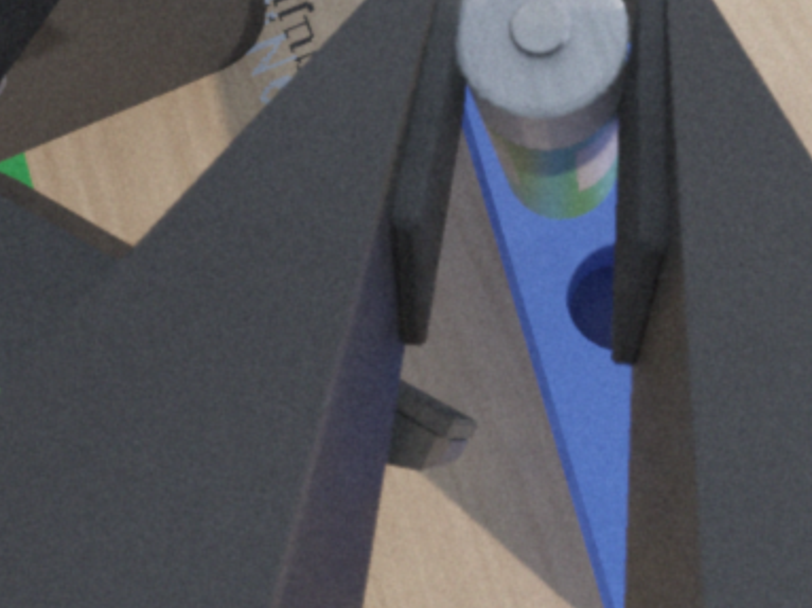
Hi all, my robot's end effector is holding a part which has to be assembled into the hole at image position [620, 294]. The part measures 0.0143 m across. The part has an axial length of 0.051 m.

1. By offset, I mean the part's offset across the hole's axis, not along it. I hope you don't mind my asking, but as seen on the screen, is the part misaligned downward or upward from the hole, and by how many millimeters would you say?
Upward, 13.4 mm

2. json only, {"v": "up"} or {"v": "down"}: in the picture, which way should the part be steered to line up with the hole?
{"v": "down"}

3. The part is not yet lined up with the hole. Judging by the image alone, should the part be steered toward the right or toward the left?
Toward the right

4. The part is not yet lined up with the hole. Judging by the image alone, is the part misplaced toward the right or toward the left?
Toward the left

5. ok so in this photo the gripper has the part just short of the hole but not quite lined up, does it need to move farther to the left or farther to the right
farther to the right
